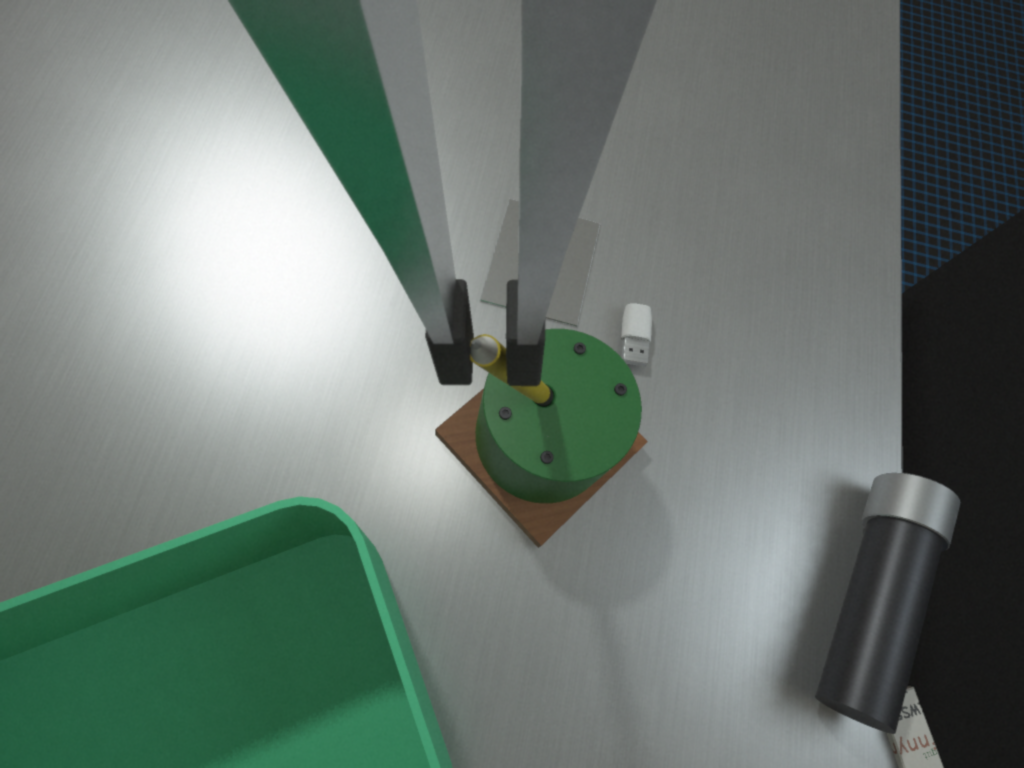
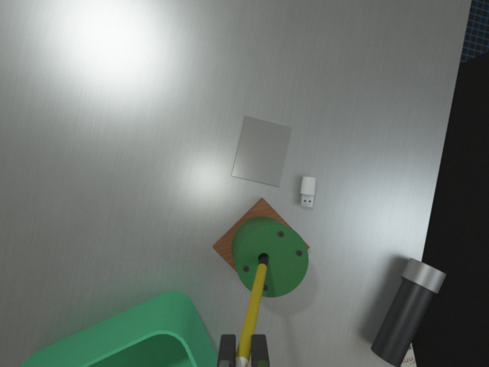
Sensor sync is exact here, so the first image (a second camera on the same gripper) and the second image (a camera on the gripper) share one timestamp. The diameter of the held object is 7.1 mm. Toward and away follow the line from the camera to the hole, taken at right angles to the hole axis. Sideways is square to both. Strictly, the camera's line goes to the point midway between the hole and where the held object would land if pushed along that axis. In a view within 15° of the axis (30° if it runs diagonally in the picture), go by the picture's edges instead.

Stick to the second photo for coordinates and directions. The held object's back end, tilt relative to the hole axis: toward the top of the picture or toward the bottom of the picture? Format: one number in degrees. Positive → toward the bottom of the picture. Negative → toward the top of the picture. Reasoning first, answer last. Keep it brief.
Leading end at (263, 260)
50 mm back along its center line: (255, 297)
If it were straight, that would be at (277, 281)
The difference has a component of 17.3 px toward the bottom of the picture
At about 1.54 px/mm, that's 17.3 / 1.54 = 11.2 mm
Its back end leans asin(11.2 / 50) = 13° that way, so its leading end points toward the top of the picture
Answer: 13
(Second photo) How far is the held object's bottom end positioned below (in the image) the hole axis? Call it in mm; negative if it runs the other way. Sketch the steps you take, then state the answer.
Leading end at (263, 260), hole at (263, 258)
Gap along the axis ≈ 2.8 mm
Pushed straight in, it lands at (263, 259)
Its miss has a component of 1.4 px toward the bottom of the picture
Scale that way ≈ 1.23 px/mm
Offset = 1.4 / 1.23 = 1.1 mm
Answer: 1.1
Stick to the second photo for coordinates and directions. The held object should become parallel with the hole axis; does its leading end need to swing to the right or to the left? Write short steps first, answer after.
Leading end at (263, 260)
50 mm back along its center line: (255, 297)
If it were straight, that would be at (277, 281)
The difference has a component of 21.1 px to the left
At about 1.52 px/mm, that's 21.1 / 1.52 = 13.9 mm
Its back end leans asin(13.9 / 50) = 16° that way, so its leading end points to the right
Answer: Left
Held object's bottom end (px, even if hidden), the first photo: (543, 396)
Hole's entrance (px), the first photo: (543, 395)
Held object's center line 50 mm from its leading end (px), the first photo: (522, 379)
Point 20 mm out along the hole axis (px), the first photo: (552, 377)
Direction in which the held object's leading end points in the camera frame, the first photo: [0.17, 0.11, 0.98]
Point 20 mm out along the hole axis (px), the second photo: (268, 265)
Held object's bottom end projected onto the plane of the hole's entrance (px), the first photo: (542, 398)
